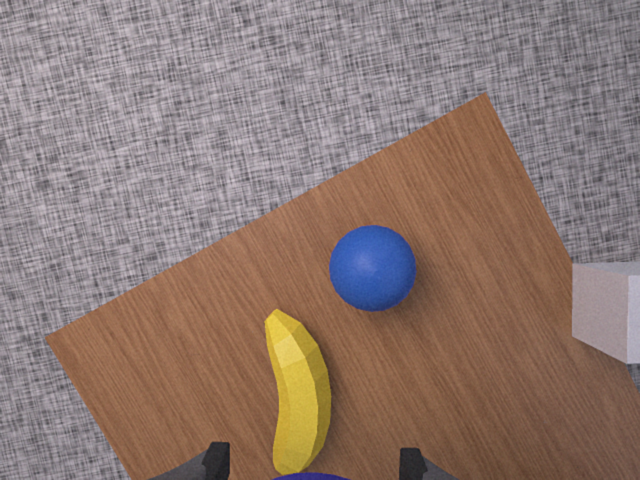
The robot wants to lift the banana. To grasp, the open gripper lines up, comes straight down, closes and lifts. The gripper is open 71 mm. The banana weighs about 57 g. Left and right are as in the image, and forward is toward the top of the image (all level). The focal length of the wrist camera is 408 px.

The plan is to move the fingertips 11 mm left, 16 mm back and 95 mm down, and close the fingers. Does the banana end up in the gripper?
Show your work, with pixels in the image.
Open fingertips: (246, 393) and (354, 396)
Their height above the table: 9 mm
Way in: clear.
The fingers overlap it by 20 mm from their tips.
Width at the pads: 33 mm
Once gripped, the pads press on it about 5° from head-on.
Weight: about 57 g
Center of mass: (298, 396), 4 mm horizontally from the middle of where it's gripped
The pads can hold that.
Answer: Yes.
